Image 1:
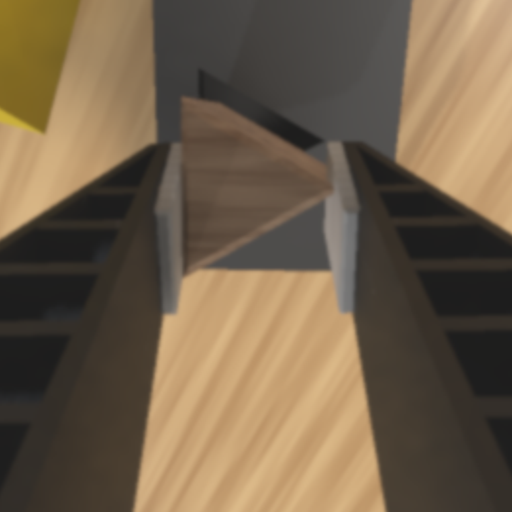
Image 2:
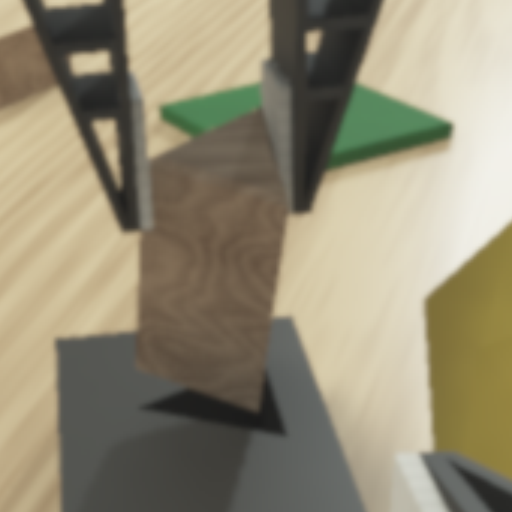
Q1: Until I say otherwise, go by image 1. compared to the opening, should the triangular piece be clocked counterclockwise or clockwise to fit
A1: clockwise
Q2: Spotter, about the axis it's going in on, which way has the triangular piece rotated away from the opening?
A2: Counterclockwise
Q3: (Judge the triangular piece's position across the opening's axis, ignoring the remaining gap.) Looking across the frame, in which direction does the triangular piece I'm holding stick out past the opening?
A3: To the right.
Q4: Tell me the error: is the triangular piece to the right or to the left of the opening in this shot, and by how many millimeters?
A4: To the right, 3.4 millimeters
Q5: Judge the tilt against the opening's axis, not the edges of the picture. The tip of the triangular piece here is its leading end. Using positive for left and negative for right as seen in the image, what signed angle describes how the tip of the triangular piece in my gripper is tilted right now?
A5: -4°
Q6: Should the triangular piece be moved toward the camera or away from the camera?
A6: toward the camera
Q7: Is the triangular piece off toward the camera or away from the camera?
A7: away from the camera
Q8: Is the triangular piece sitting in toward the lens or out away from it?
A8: out
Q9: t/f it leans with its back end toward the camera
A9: true
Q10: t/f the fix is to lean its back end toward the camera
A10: false
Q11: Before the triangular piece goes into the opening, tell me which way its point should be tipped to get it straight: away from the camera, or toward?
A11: Toward
